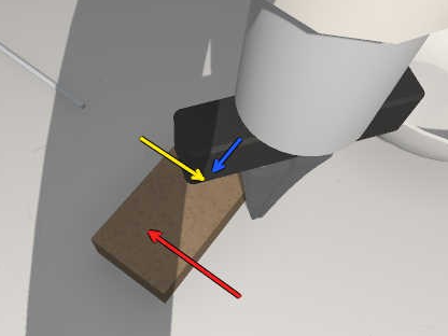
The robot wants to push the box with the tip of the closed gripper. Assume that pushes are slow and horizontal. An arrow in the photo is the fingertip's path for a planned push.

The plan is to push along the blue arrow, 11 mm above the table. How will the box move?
It slides along with almost no turn.
